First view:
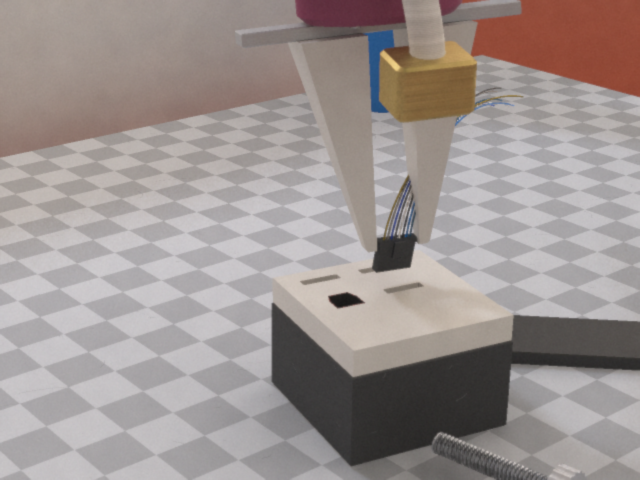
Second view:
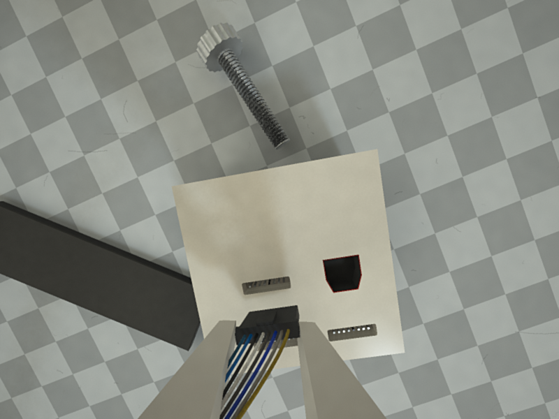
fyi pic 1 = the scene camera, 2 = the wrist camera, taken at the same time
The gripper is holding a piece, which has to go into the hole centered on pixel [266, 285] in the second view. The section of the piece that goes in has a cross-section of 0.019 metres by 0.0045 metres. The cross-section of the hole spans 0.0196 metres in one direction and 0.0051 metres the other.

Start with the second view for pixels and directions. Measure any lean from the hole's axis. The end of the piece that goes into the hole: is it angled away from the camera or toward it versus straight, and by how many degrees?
Away from the camera, 8°

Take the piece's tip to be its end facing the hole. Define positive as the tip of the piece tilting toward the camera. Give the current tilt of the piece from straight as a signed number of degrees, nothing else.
-8

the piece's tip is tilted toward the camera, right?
no

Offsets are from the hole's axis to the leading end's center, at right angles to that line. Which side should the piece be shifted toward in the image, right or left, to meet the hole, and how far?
Left, 4.7 mm

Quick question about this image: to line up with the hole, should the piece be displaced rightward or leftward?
It should be displaced leftward.

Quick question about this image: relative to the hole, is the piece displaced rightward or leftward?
It's displaced rightward.

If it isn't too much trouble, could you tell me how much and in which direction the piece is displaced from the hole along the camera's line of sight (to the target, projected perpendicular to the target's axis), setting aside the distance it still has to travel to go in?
7.6 mm away from the camera

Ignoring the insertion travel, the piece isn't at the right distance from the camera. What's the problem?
It's too far from the camera.

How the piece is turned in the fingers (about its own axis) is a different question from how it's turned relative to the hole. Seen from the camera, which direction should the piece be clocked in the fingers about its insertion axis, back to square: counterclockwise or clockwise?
clockwise

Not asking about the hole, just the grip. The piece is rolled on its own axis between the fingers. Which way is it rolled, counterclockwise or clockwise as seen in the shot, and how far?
Counterclockwise, 12°

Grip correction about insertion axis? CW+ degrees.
+12°

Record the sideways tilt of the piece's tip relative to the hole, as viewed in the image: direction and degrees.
Right, 6°

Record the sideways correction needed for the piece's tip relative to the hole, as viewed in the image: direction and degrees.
Left, 6°

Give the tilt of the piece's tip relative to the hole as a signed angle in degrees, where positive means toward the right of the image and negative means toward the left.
+6°
